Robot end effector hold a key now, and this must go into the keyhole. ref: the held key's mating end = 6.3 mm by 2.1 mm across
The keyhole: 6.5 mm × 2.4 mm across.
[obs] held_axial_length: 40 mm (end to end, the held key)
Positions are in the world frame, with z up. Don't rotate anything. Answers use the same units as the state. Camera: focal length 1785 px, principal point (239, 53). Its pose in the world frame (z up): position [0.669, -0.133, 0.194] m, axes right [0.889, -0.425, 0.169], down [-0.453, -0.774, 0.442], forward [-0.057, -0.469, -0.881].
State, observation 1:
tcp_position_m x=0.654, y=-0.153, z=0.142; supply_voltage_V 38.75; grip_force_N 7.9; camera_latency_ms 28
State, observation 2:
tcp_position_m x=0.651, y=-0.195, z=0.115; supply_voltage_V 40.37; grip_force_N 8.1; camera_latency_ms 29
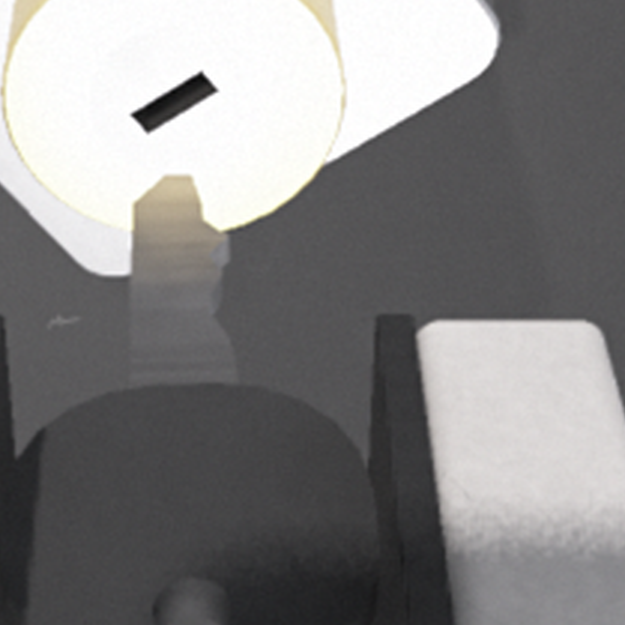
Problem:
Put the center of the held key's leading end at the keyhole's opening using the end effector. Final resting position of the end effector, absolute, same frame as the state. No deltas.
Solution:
x=0.653, y=-0.194, z=0.106
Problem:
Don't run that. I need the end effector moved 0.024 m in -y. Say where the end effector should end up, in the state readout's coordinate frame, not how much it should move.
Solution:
x=0.651, y=-0.219, z=0.115
